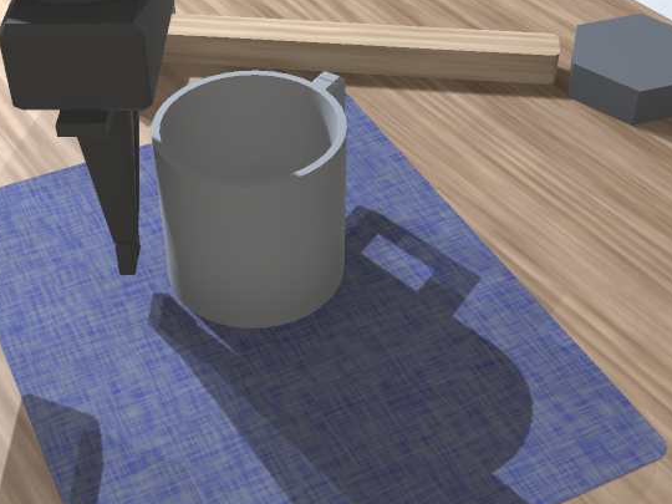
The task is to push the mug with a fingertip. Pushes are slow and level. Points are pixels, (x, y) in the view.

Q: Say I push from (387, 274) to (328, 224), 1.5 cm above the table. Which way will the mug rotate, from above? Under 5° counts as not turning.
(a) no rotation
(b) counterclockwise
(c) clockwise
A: b
